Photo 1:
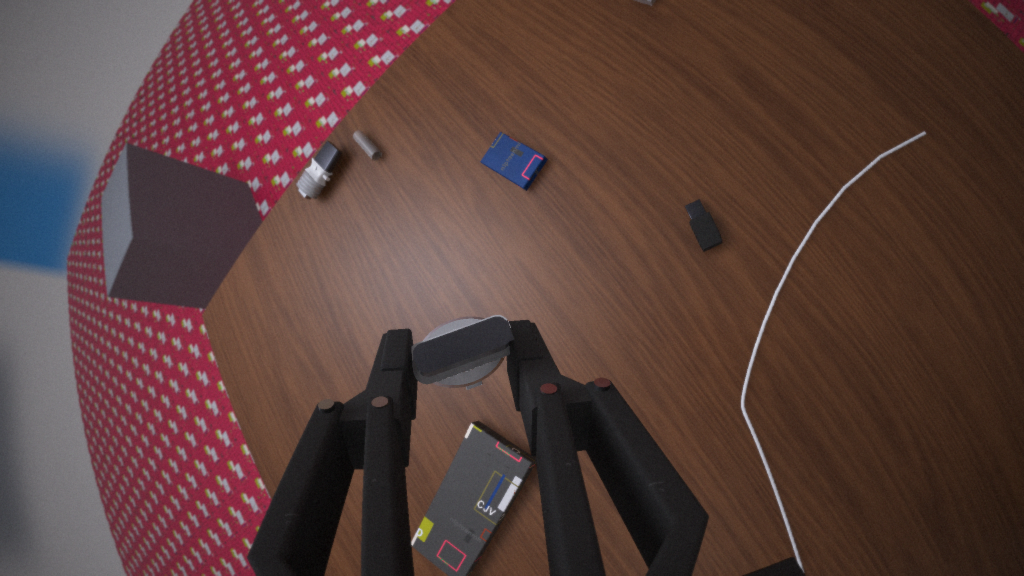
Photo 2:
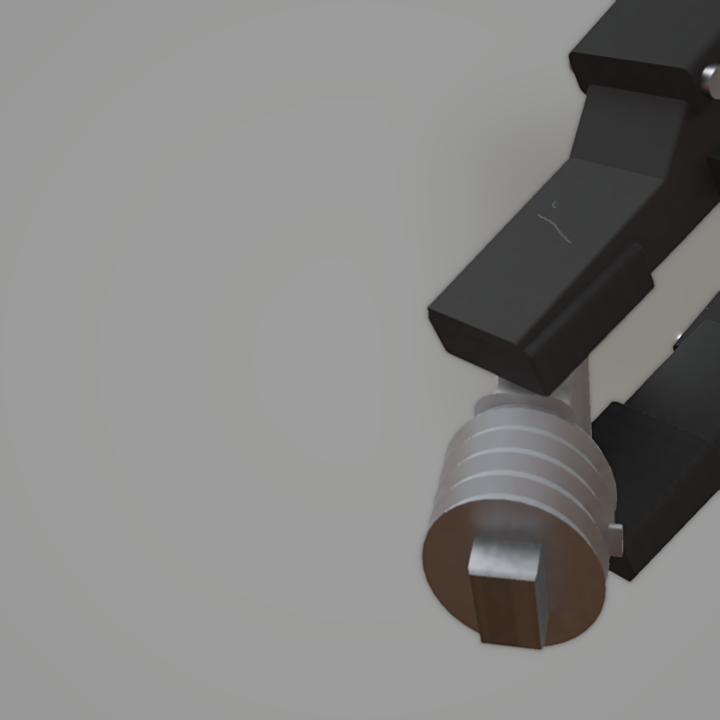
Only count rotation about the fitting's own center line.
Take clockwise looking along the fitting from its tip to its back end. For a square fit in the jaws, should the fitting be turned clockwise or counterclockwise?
counterclockwise
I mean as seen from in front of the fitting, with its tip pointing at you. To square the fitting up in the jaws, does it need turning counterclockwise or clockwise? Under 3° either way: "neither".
counterclockwise
